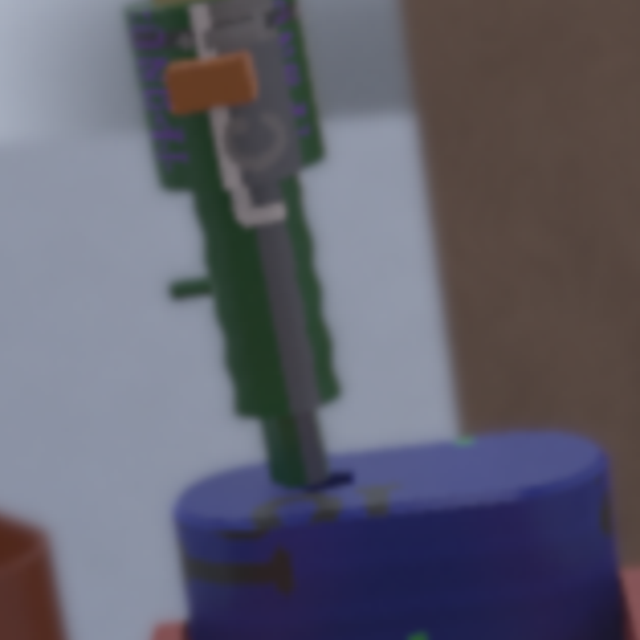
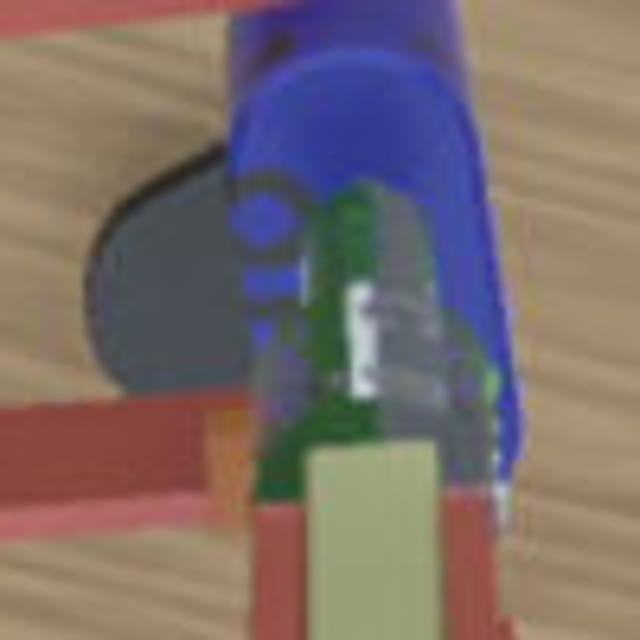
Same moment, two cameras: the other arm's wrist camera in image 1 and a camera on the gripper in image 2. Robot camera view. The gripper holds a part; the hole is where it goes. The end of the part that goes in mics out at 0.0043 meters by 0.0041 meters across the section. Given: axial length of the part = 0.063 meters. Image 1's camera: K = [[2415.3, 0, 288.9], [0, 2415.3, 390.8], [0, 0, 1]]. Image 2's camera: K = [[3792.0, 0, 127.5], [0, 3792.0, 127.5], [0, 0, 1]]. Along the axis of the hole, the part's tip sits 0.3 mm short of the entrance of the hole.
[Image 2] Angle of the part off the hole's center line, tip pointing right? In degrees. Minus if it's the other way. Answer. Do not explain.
+1
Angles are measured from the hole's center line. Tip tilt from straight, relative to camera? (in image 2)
3° away from the camera.
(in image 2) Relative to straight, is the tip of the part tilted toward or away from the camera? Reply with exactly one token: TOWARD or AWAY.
AWAY
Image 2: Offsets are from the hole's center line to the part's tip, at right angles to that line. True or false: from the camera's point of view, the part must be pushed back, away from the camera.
True
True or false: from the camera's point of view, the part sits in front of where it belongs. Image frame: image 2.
True
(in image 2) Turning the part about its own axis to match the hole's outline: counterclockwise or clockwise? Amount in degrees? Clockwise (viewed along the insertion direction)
counterclockwise, 3 deg
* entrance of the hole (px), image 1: [323, 480]
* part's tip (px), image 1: [303, 478]
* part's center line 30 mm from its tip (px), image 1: [219, 47]
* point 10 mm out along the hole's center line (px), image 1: [304, 340]
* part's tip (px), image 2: [365, 212]
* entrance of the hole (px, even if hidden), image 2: [365, 233]
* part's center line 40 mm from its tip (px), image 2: [377, 578]
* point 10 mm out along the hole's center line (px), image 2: [373, 321]
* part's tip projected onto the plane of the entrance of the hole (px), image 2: [365, 210]
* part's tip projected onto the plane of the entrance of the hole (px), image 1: [303, 482]
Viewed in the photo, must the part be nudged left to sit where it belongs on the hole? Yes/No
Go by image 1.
No
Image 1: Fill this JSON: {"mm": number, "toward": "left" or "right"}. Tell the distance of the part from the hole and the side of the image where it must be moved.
{"mm": 1.4, "toward": "right"}
